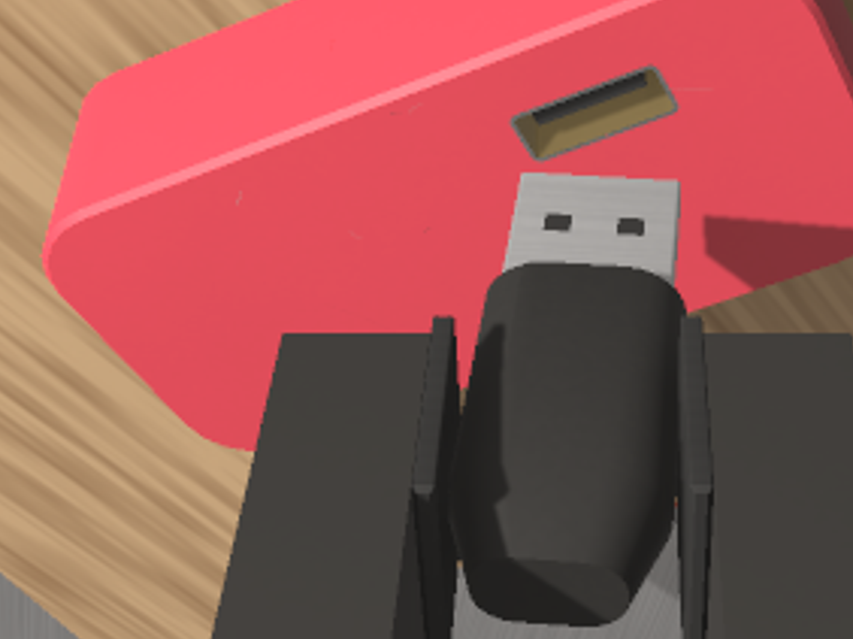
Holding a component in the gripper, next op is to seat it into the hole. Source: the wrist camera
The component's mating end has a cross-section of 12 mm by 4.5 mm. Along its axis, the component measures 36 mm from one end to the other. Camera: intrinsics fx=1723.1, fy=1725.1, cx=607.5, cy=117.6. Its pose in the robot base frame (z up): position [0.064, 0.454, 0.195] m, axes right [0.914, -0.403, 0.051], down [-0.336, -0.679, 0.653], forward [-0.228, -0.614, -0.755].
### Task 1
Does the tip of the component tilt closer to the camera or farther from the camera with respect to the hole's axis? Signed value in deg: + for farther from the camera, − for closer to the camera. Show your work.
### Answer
If it were straight, the component would be seen about 44° from end-on
It's seen about 41° from end-on
Its rear end leans 44 - 41 = 3° closer to the camera, so its tip points farther from the camera
=> +3
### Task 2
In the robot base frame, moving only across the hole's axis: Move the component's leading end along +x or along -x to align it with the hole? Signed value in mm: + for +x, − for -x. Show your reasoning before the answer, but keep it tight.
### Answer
Move right ≈ -0.1 mm, along [0.93, -0.36, 0.00]
Move farther from the camera ≈ 1.0 mm, along [-0.36, -0.93, 0.00]
x: -0.1 × 0.93 + 1.0 × -0.36 = -0.5 mm
=> -0.5
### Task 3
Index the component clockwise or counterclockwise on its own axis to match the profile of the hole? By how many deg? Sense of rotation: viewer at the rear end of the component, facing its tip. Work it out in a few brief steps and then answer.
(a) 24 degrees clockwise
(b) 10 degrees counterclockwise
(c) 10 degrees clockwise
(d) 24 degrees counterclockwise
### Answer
Across its tip, its midline runs from (522, 192) to (680, 201)
Matched to the hole, that would run from (529, 217) to (674, 176)
So it's rolled about 24° clockwise
=> d
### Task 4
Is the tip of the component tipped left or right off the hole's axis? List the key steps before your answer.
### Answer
Tip at (601, 197)
30 mm back along its center line: (559, 511)
If it were straight, that would be at (624, 528)
The difference has a component of 63.5 px left
At about 16.11 px/mm, that's 63.5 / 16.11 = 3.9 mm
Its rear end leans asin(3.9 / 30) = 7° that way, so its tip points right
=> Right
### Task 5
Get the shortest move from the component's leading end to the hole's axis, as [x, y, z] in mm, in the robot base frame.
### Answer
[-0.4, -0.9, 0.0]
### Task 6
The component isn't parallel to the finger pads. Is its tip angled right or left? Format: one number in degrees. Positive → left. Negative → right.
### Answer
-5
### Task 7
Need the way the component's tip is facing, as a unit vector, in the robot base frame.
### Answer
[0.10, -0.10, -0.99]
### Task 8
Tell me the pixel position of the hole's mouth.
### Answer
(594, 114)
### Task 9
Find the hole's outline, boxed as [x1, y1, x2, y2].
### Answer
[512, 67, 675, 159]
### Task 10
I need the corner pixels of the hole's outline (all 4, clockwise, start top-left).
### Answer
(512, 119), (652, 67), (675, 108), (537, 159)
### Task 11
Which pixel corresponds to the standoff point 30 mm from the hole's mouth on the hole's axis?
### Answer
(614, 404)
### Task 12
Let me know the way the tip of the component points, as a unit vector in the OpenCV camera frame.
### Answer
[0.08, -0.61, 0.79]
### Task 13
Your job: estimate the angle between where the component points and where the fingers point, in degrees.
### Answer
6
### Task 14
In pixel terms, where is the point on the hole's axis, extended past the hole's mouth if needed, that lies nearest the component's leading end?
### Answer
(600, 206)
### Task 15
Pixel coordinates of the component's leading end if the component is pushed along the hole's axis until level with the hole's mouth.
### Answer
(594, 104)
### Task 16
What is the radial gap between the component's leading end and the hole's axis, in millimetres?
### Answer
1.0
